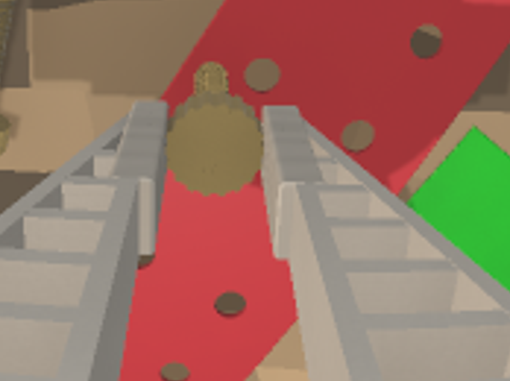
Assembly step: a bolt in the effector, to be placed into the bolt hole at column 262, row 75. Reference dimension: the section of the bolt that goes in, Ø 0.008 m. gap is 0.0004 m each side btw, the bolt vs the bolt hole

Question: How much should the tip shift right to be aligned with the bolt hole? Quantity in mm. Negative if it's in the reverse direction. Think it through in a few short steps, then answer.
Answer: Tip at (211, 76), bolt hole at (262, 75)
Gap along the axis ≈ 0.3 mm
Pushed straight in, it lands at (211, 76)
Its miss has a component of 51.0 px left
Scale that way ≈ 4.09 px/mm
Offset = 51.0 / 4.09 = 12.5 mm
Answer: 12.5
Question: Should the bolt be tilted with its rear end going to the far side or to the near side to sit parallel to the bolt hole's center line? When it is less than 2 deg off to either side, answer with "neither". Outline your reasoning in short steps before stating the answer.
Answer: Tip at (211, 76)
30 mm back along its center line: (213, 123)
If it were straight, that would be at (210, 116)
The difference has a component of 7.4 px to the far side
At about 4.61 px/mm, that's 7.4 / 4.61 = 1.6 mm
Its rear end leans asin(1.6 / 30) = 3° that way, so its tip points to the near side
Answer: near side
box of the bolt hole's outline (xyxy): [244, 58, 280, 93]
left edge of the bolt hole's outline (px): (244, 78)
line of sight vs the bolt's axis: 19 deg
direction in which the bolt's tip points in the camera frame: [-0.03, -0.34, 0.94]
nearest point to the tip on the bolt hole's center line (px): (262, 76)
